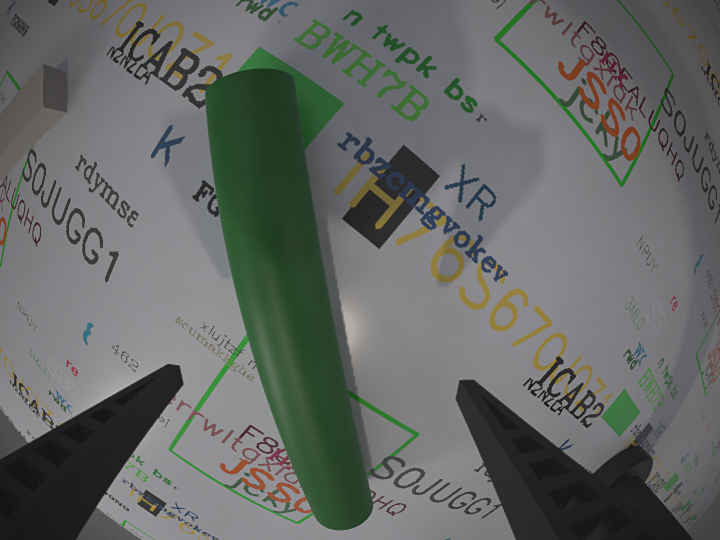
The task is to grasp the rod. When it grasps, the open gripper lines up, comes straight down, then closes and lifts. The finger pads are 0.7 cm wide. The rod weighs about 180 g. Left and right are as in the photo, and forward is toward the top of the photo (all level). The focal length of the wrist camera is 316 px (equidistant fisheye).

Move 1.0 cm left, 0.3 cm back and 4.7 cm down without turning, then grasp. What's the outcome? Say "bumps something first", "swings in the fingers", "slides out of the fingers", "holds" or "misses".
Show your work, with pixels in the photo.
Open fingertips: (212, 328) and (403, 338)
Their height above the table: 0.5 cm
Way in: clear.
The fingers overlap it by 3.0 cm from their tips.
Width at the pads: 3.6 cm
Once gripped, the pads press on it about 10° from head-on.
Weight: about 180 g
Center of mass: (296, 351), 0.2 cm horizontally from the middle of where it's gripped
The pads can hold that.
Answer: holds
